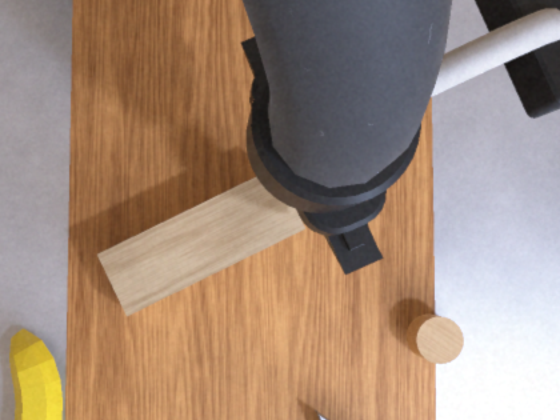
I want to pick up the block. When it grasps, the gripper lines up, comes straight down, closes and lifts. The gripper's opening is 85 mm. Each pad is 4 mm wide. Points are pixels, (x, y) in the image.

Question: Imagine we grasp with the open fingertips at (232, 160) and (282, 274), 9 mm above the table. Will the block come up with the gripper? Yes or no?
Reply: Yes
